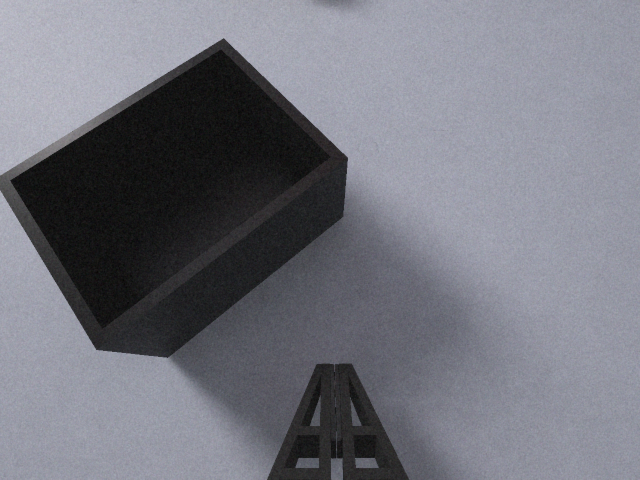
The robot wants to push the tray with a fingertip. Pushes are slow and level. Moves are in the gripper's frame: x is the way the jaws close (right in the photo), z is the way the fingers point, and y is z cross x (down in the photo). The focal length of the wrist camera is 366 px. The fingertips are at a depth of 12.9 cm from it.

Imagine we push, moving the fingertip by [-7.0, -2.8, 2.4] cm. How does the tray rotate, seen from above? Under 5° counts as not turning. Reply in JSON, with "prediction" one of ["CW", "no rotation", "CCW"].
{"prediction": "CW"}

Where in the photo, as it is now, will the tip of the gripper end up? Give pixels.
[153, 273]

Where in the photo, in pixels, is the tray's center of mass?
[199, 206]

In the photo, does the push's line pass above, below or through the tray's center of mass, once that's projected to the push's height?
Below it
